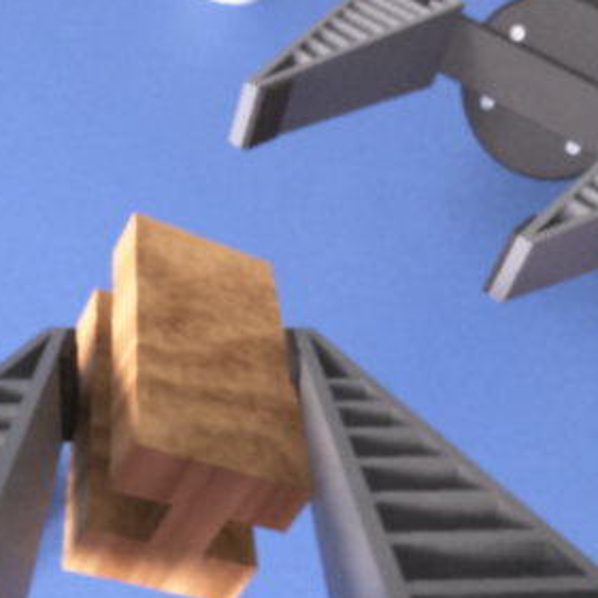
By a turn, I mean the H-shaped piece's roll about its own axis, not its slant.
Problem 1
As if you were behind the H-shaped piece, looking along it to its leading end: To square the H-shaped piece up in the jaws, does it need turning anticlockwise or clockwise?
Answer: anticlockwise
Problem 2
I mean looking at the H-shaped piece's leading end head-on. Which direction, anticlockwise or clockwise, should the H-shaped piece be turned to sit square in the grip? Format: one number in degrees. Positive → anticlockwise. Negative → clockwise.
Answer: -25
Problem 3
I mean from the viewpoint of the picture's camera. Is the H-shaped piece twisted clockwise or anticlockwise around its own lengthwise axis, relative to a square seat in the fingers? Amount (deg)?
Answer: clockwise, 25 degrees
